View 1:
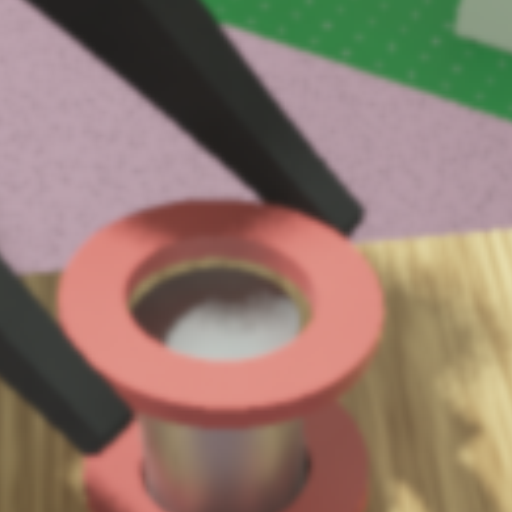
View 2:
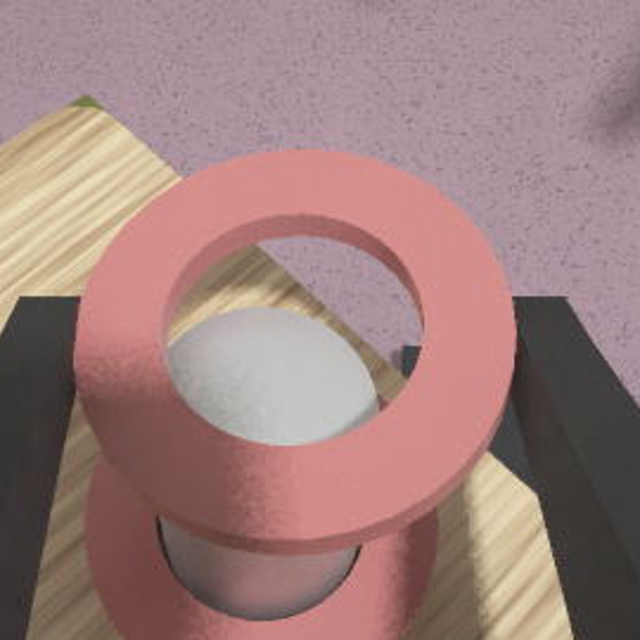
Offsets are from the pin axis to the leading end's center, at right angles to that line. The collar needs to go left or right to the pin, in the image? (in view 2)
Left
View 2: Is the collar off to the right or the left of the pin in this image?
The right
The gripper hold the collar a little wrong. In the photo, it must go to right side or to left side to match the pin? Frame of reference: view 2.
Left side
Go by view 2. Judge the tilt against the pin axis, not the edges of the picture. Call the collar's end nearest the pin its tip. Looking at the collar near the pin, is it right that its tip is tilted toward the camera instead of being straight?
Yes
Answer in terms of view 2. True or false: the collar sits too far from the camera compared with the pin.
True
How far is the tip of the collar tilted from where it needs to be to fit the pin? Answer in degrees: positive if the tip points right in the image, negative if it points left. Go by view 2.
+5.4°
